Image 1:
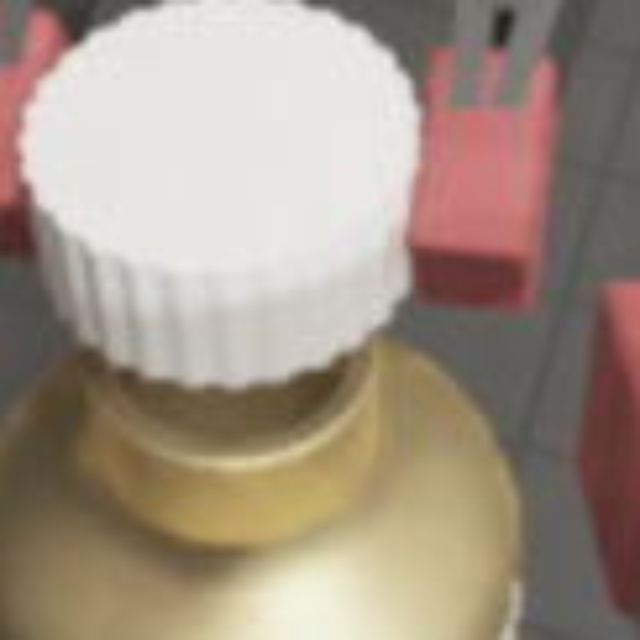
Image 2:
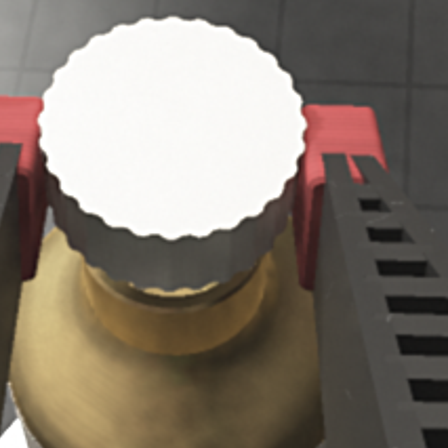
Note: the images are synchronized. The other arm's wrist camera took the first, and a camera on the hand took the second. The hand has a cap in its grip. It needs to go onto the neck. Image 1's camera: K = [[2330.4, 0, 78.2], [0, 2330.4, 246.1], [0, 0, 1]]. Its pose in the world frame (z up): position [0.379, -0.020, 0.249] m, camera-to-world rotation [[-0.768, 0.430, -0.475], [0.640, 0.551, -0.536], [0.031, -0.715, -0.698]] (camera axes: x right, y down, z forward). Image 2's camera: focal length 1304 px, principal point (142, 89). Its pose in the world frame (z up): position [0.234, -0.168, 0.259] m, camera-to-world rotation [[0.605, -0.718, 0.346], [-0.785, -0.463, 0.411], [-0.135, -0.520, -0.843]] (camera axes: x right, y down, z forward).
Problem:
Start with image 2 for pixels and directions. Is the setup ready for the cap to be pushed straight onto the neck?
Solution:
No. Swing the cap's back end 2° to the left and 3° further from the camera, pivoting on its leading end. Move the cap 1.0 mm further from the camera. Then slide it straight on.
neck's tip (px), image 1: (231, 343)
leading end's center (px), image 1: (228, 241)
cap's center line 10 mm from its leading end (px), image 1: (219, 150)
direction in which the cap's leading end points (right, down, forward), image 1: [0.11, 0.68, 0.72]
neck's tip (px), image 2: (173, 227)
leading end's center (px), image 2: (170, 180)
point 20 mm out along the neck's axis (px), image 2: (168, 133)
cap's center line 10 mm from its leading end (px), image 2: (171, 133)
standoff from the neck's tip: 12.0 mm
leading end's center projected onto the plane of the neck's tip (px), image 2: (172, 233)
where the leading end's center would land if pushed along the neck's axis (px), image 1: (233, 334)
